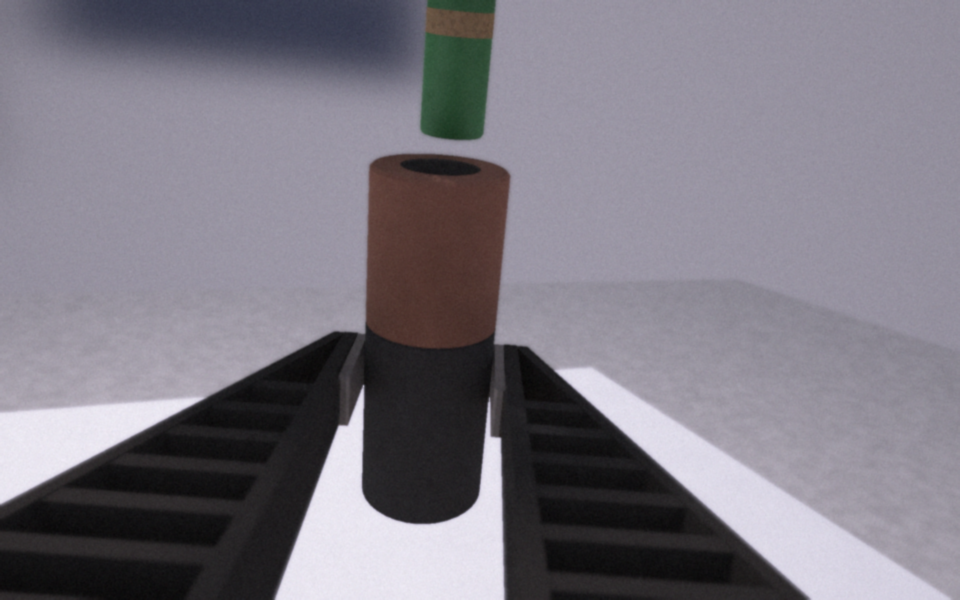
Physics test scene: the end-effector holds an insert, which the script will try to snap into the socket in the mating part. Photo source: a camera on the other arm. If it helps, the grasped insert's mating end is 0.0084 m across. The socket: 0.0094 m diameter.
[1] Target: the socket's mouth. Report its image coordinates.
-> (440, 166)
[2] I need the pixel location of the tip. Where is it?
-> (451, 133)
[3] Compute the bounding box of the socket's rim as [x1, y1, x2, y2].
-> [401, 158, 479, 175]
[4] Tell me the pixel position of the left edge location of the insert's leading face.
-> (421, 131)
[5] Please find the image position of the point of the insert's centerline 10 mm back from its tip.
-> (457, 54)
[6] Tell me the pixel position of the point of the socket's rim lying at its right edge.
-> (479, 169)
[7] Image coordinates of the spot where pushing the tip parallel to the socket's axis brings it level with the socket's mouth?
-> (450, 151)
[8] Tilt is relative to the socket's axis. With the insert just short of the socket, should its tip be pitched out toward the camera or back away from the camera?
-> Out toward the camera
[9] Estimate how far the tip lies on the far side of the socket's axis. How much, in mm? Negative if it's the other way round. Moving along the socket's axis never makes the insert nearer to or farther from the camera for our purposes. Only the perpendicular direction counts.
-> 10
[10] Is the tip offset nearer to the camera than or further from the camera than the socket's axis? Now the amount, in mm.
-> 10 mm further
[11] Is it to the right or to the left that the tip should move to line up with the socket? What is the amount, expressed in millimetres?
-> 1 mm left
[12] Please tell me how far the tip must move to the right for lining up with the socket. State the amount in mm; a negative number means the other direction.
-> -1
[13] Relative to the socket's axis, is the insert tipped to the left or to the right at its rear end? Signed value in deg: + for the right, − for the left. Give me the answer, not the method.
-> 0.6
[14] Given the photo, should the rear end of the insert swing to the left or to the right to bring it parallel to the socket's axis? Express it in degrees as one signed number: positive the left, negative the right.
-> 0.6
